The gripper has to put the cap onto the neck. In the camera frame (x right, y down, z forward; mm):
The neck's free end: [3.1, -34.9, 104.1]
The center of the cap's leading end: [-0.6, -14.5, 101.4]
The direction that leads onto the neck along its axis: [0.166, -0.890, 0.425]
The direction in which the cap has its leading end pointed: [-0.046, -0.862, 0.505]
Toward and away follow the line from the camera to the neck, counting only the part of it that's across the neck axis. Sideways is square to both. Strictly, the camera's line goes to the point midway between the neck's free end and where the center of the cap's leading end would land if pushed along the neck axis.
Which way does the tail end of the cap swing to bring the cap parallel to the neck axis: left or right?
left
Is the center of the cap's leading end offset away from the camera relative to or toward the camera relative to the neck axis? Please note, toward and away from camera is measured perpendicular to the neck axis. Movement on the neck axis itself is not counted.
away
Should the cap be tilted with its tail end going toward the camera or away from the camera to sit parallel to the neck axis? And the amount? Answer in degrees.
away, 6°
